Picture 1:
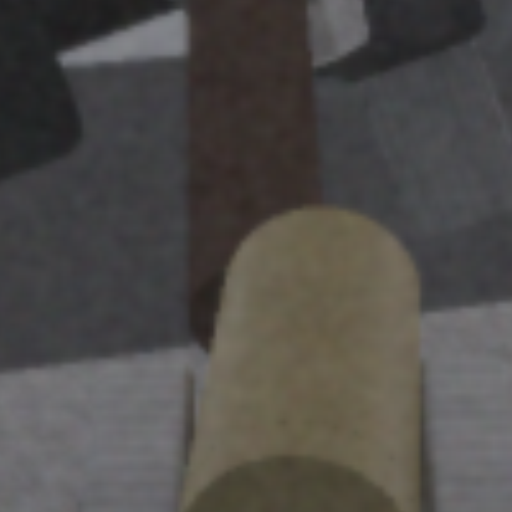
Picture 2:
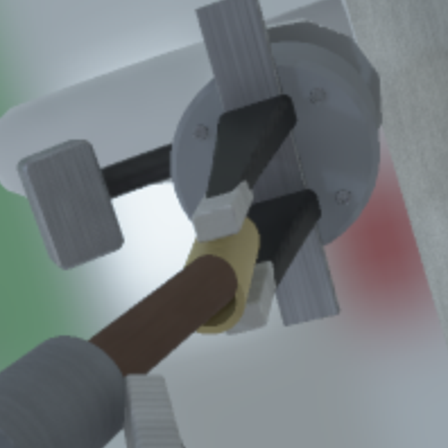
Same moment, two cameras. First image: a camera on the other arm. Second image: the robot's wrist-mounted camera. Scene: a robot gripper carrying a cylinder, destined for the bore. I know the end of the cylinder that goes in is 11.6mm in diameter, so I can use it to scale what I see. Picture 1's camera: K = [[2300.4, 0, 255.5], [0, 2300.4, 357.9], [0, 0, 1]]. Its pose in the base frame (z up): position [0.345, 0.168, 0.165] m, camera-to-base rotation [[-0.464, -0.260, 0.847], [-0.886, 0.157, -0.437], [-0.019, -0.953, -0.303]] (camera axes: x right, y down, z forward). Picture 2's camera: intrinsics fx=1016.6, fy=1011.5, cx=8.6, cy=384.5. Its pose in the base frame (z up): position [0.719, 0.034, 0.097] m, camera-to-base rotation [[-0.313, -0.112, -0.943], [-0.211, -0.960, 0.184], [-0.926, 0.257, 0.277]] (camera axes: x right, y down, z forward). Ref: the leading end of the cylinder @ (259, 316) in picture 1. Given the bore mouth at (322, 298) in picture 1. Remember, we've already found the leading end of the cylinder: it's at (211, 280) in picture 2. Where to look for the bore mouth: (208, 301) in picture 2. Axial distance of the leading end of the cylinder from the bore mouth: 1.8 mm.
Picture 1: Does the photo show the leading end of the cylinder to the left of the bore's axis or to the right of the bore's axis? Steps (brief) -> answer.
Tip at (259, 316), bore at (322, 298)
Gap along the axis ≈ 1.8 mm
Pushed straight in, it lands at (258, 326)
Its miss has a component of 59.7 px left
Scale that way ≈ 12.52 px/mm
Offset = 59.7 / 12.52 = 4.8 mm
Answer: Left
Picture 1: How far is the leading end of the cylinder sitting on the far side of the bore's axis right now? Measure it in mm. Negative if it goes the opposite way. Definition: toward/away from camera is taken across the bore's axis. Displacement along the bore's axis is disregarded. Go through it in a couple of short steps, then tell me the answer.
Picture 1: tip at (259, 316), bore at (322, 298)
Picture 2: tip at (211, 280), bore at (208, 301)
Let g be the gap along the axis, d the offset away from picture 1's camera, and s the offset to the right in picture 1
s ≈ -4.8 mm
In picture 1 it looks -2.0 mm out along the axis: 0.41 g - 0.91 d - 0.03 s = -2.0
In picture 2 it looks -0.7 mm across the axis (right is positive): 0.77 d + 0.64 s = -0.7
Solving: g = 1.6 mm, d = 3.1 mm
Answer: 3.1
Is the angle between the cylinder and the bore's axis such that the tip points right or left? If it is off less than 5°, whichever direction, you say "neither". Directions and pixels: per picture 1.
Right
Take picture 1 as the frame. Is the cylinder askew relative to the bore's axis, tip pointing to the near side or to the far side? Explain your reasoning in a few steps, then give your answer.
Tip at (259, 316)
30 mm back along its center line: (250, 101)
If it were straight, that would be at (281, 181)
The difference has a component of 80.5 px to the near side
At about 10.25 px/mm, that's 80.5 / 10.25 = 7.9 mm
Its rear end leans asin(7.9 / 30) = 15° that way, so its tip points to the far side
Answer: Far side
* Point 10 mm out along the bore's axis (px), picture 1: (327, 249)
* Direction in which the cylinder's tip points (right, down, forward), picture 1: [0.03, 0.67, -0.75]
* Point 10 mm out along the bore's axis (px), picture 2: (202, 319)
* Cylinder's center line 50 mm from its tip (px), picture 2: (98, 372)
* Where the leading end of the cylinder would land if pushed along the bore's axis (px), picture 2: (212, 277)
